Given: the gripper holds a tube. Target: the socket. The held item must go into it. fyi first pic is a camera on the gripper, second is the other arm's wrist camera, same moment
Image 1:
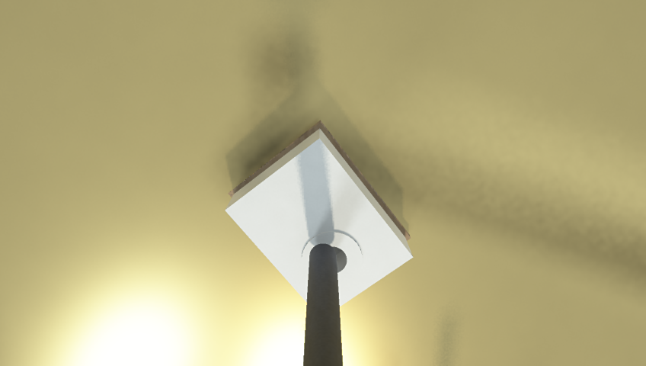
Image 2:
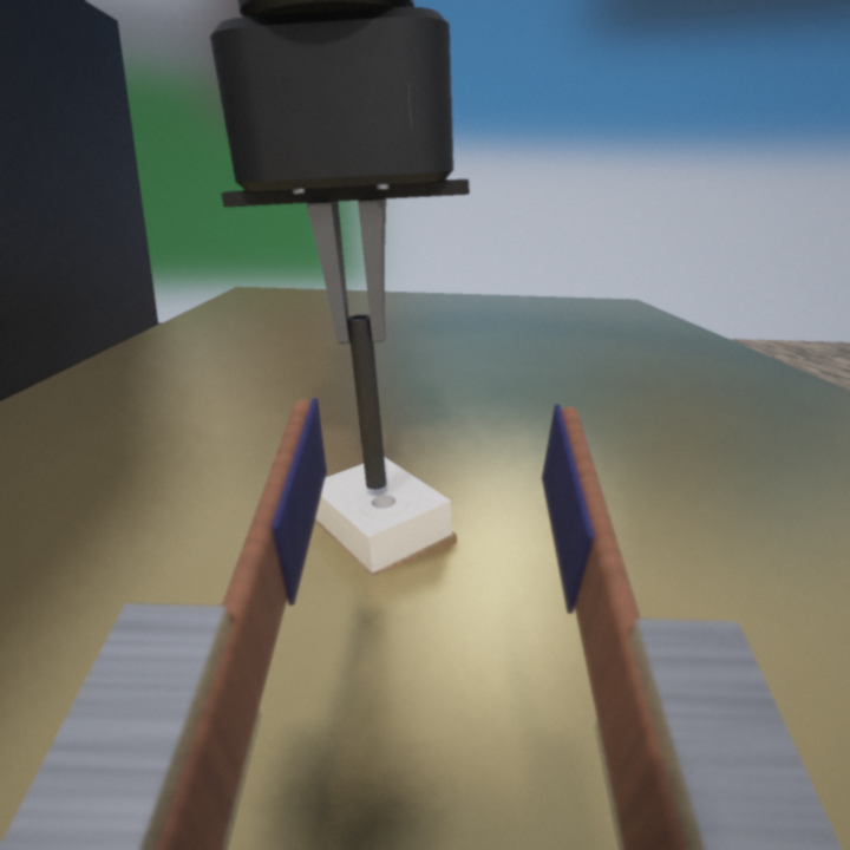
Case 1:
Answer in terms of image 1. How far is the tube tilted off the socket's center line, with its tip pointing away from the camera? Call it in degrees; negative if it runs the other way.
0
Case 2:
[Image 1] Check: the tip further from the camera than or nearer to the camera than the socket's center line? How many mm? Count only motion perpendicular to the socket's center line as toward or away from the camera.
5.8 mm nearer
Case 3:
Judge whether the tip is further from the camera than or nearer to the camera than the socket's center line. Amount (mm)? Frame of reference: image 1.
5.8 mm nearer
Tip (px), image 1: (323, 255)
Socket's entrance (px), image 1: (332, 260)
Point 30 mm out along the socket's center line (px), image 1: (333, 296)
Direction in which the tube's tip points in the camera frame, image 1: [0.00, -0.30, 0.95]
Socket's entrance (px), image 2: (383, 501)
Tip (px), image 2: (376, 484)
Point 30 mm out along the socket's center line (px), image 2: (378, 451)
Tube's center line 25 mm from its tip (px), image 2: (372, 442)
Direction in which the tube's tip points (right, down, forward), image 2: [0.05, 0.91, 0.42]
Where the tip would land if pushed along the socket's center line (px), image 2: (377, 496)
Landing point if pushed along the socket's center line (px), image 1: (323, 248)
